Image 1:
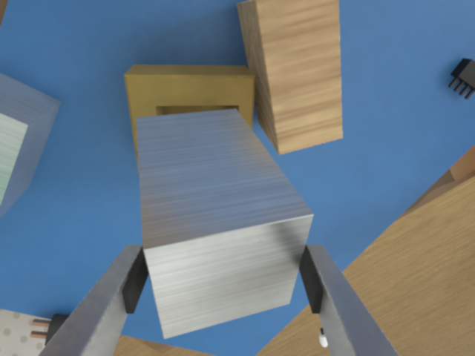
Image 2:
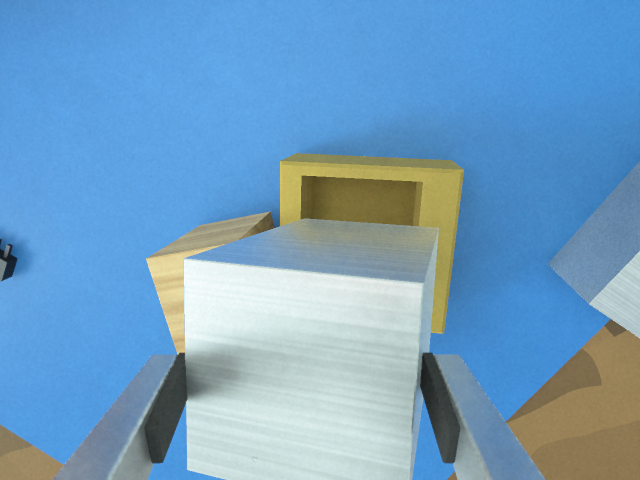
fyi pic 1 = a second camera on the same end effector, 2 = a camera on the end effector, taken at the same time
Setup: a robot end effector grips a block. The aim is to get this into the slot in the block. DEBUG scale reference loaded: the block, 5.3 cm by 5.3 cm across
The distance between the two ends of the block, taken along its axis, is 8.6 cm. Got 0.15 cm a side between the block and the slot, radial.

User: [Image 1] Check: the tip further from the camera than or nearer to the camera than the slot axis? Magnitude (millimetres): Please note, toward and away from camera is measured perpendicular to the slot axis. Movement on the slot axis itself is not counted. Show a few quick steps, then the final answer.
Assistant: Image 1: tip at (191, 154), slot at (199, 143)
Image 2: tip at (365, 288), slot at (357, 236)
Let g be the gap along the axis, d the offset away from image 1's camera, and s the offset to the right in image 1
s ≈ -5.8 mm
In image 1 it looks 6.0 mm out along the axis: 0.4 g + 0.92 d + 0.03 s = 6.0
In image 2 it looks 19.5 mm out along the axis: 0.28 g - 0.95 d + 0.17 s = 19.5
Solving: g = 38.8 mm, d = -10.1 mm
=> nearer, 10.1 mm
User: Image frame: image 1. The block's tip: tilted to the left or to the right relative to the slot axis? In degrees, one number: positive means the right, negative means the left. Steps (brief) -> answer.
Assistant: Tip at (191, 154)
50 mm back along its center line: (209, 212)
If it were straight, that would be at (192, 204)
The difference has a component of 17.1 px to the right
At about 2.28 px/mm, that's 17.1 / 2.28 = 7.5 mm
Its tail end leans asin(7.5 / 50) = 9° that way, so its tip points to the left
=> -9
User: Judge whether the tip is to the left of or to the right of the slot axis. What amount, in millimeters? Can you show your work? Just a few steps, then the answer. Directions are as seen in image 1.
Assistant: Tip at (191, 154), slot at (199, 143)
Gap along the axis ≈ 39.2 mm
Pushed straight in, it lands at (190, 130)
Its miss has a component of 8.2 px to the left
Scale that way ≈ 1.41 px/mm
Offset = 8.2 / 1.41 = 5.8 mm
=> left, 5.8 mm
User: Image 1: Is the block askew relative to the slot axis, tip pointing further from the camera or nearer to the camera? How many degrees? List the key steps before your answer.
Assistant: If it were straight, the block would be seen about 26° from end-on
It's seen about 33° from end-on
Its tail end leans 33 - 26 = 7° further from the camera, so its tip points nearer to the camera
=> nearer, 7 deg
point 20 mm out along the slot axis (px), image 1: (200, 155)
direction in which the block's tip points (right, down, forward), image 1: [-0.29, -0.57, 0.77]
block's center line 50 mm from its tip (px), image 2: (333, 331)
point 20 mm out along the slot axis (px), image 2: (355, 249)
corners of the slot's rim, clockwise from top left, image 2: (301, 175), (423, 181), (412, 295), (299, 286)
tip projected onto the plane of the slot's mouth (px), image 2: (369, 257)
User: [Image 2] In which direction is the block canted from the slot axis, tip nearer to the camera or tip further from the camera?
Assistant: further
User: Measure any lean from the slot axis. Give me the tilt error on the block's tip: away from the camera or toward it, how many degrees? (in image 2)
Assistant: Away from the camera, 6°
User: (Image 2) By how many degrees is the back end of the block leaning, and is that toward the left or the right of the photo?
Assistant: 9°, toward the left.
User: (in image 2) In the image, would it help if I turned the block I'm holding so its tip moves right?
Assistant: No
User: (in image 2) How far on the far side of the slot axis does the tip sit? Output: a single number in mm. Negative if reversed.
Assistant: 9.4
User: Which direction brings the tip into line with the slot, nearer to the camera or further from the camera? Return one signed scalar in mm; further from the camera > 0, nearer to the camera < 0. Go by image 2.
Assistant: -9.4
